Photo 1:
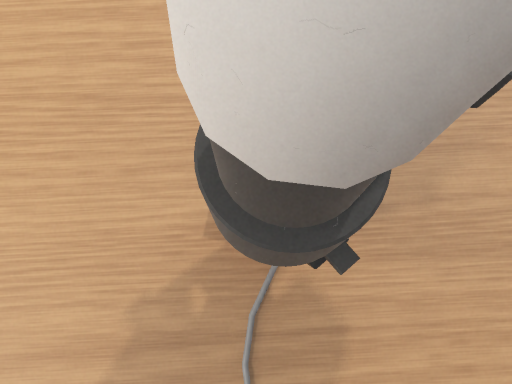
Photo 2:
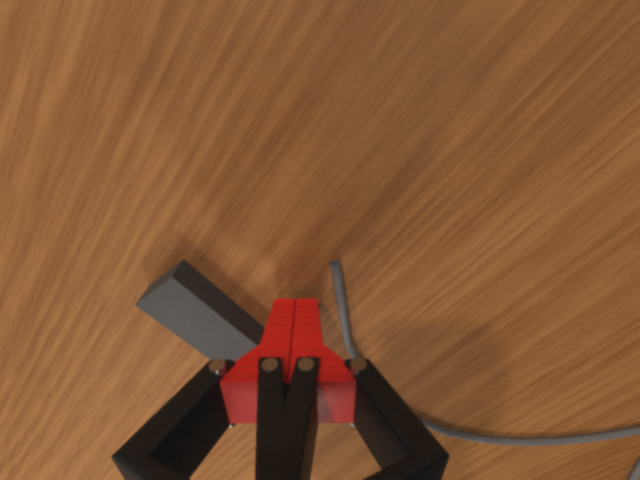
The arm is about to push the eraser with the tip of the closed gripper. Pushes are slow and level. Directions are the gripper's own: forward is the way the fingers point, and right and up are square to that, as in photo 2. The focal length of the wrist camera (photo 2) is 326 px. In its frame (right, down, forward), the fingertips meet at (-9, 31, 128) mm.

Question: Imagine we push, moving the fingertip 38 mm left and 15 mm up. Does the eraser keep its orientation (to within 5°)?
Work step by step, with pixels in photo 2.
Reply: The push goes from (297, 318) to (192, 289).
In photo 2, it goes mostly left.
The center of mass is at (211, 322).
The push's line passes above the center of mass.
Pushing left, above the center of mass, turns it counterclockwise.
Answer: No

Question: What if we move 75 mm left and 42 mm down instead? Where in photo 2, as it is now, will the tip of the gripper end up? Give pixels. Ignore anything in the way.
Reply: (137, 388)

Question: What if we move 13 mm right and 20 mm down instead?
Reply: (330, 352)
